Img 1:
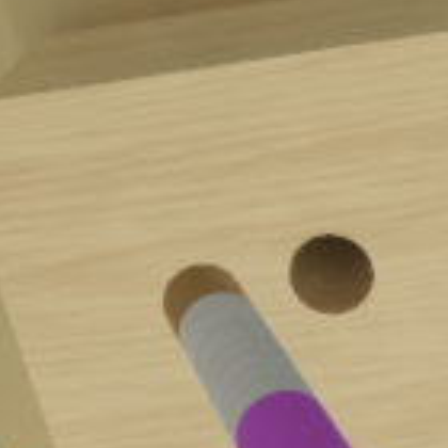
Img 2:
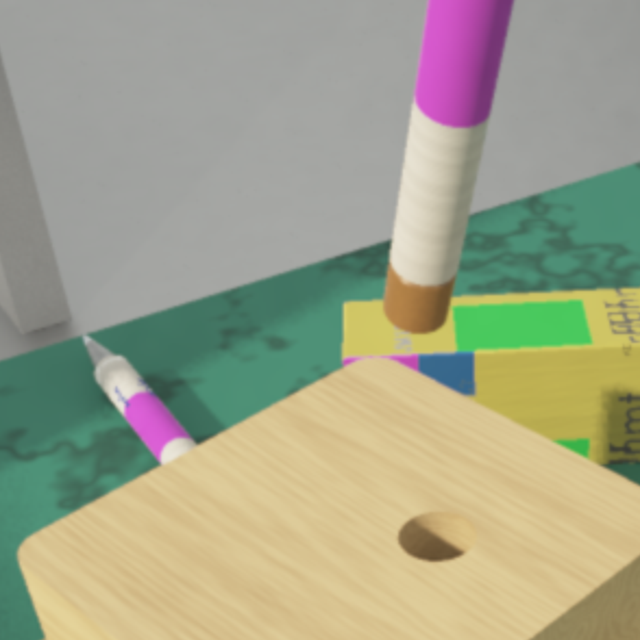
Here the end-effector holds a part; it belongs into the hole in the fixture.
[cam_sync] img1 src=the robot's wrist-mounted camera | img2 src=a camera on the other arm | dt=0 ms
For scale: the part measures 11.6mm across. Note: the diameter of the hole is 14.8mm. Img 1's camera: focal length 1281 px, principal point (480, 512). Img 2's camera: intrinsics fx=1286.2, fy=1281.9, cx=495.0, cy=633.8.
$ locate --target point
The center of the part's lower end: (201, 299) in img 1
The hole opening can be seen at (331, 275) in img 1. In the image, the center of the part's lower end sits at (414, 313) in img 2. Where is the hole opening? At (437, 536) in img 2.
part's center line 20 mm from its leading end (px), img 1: (234, 353)
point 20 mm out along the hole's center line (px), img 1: (327, 319)
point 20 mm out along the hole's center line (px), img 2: (432, 447)
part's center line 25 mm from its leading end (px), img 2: (434, 203)
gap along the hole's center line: 35 mm
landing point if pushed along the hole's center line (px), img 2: (425, 473)
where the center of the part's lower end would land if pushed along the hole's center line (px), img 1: (226, 221)
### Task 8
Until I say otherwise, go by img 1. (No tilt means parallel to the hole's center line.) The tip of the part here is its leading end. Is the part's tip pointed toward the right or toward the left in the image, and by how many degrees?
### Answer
Toward the left, 19°
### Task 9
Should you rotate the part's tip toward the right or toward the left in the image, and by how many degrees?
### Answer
Toward the right, 19°
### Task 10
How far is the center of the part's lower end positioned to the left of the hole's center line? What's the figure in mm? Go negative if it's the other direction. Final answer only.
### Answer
19
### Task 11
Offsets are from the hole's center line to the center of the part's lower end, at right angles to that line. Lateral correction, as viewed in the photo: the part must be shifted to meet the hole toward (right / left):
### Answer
Right
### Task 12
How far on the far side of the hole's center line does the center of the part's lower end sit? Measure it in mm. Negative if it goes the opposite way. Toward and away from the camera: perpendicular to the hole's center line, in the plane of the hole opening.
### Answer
-5
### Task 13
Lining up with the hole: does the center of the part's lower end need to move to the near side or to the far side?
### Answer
far side
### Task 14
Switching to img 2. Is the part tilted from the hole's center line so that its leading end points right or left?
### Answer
left
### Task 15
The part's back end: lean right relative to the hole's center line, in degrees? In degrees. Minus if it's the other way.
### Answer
10
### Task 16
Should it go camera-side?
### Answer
Yes.
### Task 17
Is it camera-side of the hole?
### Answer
No.
